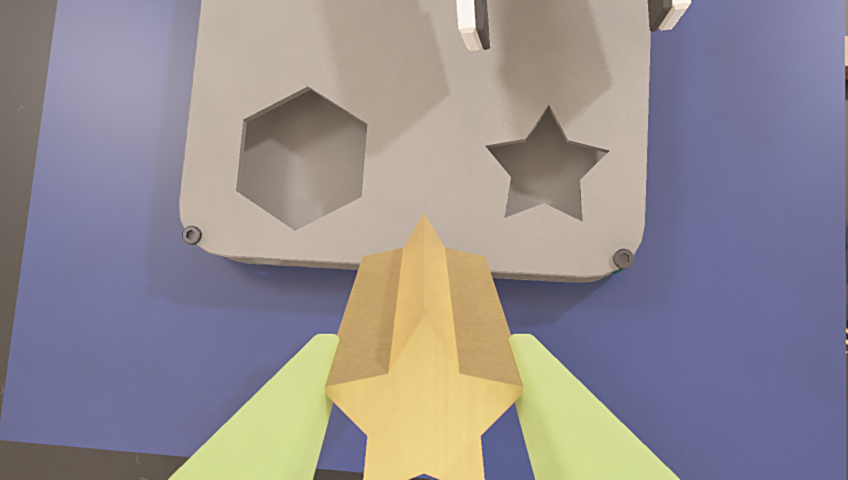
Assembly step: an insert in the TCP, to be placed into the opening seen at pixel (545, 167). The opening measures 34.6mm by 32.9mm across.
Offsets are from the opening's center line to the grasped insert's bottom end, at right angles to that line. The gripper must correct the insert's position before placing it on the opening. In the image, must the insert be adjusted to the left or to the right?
To the right
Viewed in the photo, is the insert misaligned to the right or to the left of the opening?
Left
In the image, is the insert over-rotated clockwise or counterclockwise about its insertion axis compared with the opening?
counterclockwise
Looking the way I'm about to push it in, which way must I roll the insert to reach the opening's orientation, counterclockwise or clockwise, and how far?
Clockwise, 2.8°.
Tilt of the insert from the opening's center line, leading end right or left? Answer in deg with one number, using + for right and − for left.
-5.7
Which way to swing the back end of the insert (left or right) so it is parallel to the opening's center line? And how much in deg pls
left, 5.7°
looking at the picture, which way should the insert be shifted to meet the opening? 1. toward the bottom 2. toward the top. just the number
2
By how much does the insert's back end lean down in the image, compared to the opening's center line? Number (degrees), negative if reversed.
20.6
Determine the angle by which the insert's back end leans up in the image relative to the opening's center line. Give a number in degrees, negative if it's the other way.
-20.6
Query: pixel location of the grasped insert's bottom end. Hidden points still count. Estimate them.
(424, 275)
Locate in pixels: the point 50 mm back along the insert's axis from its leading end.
(424, 347)
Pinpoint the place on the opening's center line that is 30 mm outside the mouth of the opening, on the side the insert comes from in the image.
(552, 138)
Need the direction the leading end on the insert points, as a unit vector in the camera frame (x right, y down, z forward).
[0.00, -0.22, 0.98]
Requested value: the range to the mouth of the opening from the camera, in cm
21.3 cm
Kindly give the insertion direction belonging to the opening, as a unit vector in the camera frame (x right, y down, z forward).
[0.11, 0.13, 0.99]
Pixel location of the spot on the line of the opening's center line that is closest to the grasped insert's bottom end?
(549, 149)
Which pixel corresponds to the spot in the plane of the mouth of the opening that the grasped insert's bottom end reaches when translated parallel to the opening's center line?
(431, 281)
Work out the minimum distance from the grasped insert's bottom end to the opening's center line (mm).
44.8 mm
